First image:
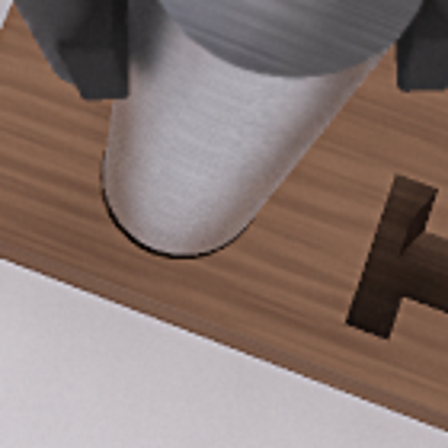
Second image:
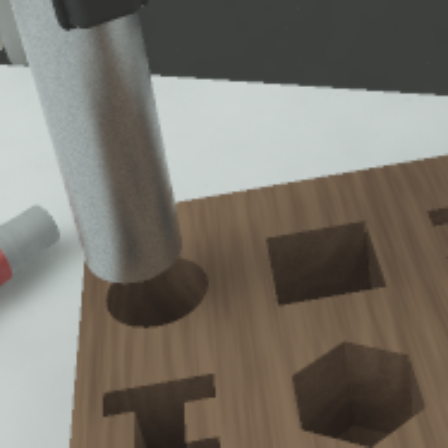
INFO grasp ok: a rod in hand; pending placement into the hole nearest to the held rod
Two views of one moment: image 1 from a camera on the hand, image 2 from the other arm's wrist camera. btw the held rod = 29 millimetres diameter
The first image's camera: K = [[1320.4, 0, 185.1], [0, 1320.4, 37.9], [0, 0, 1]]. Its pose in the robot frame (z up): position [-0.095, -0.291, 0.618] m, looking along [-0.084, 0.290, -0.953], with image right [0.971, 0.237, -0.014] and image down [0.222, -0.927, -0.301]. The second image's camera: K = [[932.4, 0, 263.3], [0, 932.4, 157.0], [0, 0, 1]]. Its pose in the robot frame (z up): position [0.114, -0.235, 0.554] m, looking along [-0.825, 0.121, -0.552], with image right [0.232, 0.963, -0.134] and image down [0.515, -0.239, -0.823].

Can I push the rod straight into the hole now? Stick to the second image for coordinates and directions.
No. Swing the rod's top 5.8° farther from the camera, pivoting on its lower end. Move the rod 3.3 mm right and 1.3 mm farther from the camera. Then guide it straight in.
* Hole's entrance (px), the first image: (182, 176)
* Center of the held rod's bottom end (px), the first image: (184, 173)
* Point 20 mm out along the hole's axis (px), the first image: (180, 154)
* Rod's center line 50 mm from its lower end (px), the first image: (215, 102)
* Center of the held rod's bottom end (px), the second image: (134, 247)
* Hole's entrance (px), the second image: (157, 290)
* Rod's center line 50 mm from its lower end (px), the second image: (101, 111)
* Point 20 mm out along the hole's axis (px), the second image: (143, 240)
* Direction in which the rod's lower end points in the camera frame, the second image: [0.09, 0.77, 0.63]
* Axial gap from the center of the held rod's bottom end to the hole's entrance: 19.6 mm
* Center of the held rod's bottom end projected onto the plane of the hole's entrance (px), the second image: (147, 296)
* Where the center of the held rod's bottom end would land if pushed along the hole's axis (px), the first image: (185, 194)
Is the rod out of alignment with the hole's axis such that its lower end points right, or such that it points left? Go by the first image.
Left
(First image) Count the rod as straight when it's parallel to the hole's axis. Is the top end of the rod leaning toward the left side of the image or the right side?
Right side
